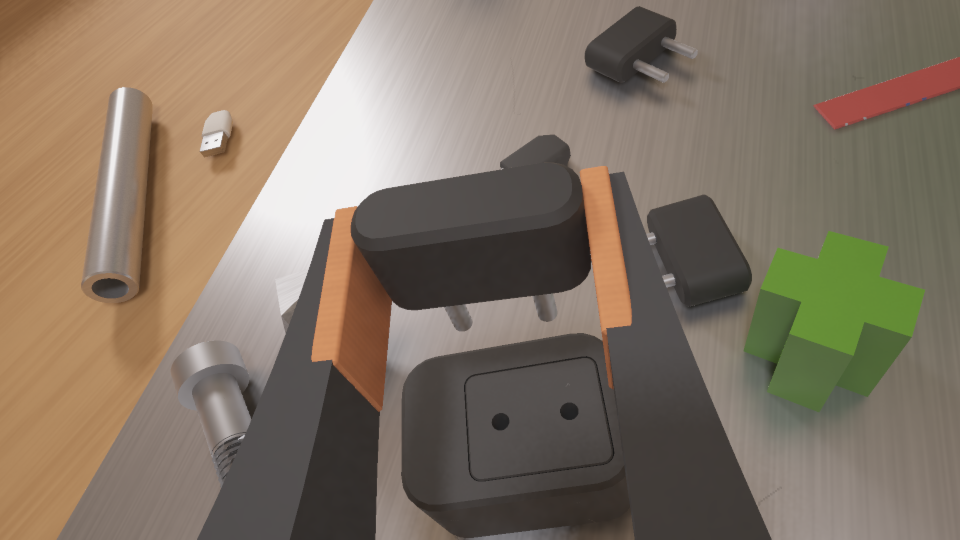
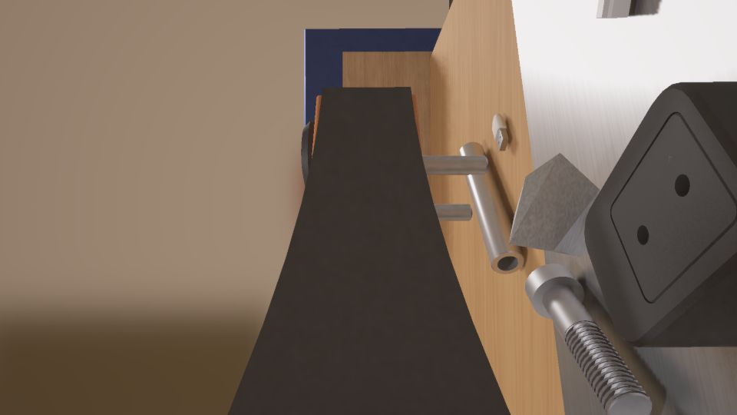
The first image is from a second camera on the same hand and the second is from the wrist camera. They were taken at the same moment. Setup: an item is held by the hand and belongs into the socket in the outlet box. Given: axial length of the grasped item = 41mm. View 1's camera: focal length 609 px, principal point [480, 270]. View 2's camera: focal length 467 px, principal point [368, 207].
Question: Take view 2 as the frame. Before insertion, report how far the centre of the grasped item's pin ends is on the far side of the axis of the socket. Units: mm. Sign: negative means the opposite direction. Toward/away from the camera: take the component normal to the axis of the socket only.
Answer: 3
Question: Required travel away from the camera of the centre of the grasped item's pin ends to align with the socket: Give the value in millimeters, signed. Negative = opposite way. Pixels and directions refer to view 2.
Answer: -3
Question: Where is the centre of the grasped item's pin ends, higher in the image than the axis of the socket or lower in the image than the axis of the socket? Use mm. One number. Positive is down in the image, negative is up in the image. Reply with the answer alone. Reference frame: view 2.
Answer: -5
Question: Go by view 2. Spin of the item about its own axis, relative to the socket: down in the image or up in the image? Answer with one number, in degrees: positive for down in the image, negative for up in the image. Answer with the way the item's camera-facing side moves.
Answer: 4
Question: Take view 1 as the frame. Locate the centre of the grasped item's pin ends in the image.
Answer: [505, 319]
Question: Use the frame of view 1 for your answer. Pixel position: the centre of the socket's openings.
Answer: [534, 416]
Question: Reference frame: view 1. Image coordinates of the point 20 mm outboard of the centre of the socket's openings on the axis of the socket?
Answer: [522, 387]
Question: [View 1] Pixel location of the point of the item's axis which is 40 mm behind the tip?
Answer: [461, 203]
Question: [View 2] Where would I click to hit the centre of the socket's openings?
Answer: [661, 211]
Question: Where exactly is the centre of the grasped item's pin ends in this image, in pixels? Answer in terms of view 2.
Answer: [478, 190]
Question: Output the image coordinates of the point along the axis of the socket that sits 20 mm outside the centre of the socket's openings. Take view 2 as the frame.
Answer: [576, 212]
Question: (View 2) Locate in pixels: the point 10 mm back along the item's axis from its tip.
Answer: [437, 190]
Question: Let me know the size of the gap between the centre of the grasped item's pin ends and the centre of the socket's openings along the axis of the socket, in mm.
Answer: 42 mm
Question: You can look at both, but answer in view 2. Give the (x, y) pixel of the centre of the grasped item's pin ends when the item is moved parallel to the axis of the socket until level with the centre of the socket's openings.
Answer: [652, 189]
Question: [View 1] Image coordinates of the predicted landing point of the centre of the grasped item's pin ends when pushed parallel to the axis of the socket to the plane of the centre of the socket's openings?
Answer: [534, 394]
